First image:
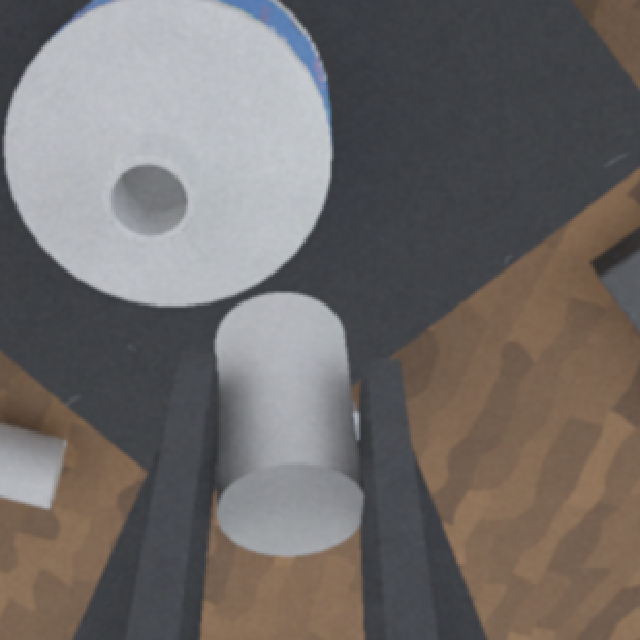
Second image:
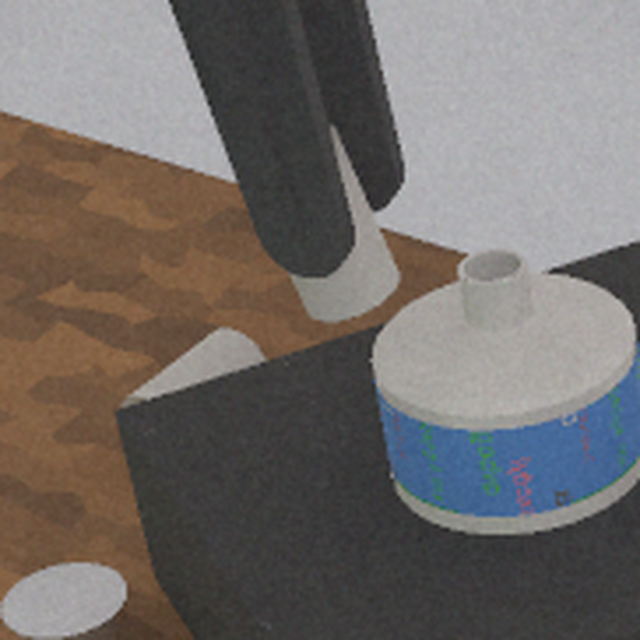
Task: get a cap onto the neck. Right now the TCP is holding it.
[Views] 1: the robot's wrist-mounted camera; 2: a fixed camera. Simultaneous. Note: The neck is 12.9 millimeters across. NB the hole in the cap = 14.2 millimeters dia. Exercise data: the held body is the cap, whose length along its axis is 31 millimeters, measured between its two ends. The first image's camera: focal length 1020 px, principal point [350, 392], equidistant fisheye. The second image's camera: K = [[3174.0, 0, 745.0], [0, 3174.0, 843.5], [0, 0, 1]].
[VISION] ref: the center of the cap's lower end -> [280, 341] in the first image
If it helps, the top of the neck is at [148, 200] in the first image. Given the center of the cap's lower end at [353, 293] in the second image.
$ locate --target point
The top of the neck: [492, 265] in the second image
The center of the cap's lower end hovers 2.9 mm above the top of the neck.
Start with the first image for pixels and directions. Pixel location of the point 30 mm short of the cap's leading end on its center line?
[291, 509]

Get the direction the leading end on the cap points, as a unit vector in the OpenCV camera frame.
[-0.09, -0.71, 0.70]

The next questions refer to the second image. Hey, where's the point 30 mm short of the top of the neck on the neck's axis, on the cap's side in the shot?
[470, 118]

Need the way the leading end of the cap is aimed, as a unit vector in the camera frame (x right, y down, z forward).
[0.30, 0.72, 0.63]

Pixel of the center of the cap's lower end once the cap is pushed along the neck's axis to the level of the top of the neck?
[356, 307]

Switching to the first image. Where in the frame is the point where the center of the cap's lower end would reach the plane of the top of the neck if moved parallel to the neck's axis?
[280, 330]

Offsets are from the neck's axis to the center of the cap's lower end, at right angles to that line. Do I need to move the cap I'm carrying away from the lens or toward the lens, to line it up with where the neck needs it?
I need to move it toward the lens.

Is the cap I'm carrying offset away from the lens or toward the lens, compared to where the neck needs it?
It's offset away from the lens.

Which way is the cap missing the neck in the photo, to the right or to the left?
It's missing it to the right.

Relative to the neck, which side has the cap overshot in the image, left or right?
Right

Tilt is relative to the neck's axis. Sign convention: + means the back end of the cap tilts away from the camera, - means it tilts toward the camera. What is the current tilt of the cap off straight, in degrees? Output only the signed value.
+11

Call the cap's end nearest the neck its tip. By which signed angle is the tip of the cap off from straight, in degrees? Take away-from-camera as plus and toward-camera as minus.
-11°

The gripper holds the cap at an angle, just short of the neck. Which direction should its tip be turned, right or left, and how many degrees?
Right, 6 degrees

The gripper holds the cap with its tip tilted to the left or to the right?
The tip is tilted to the left.
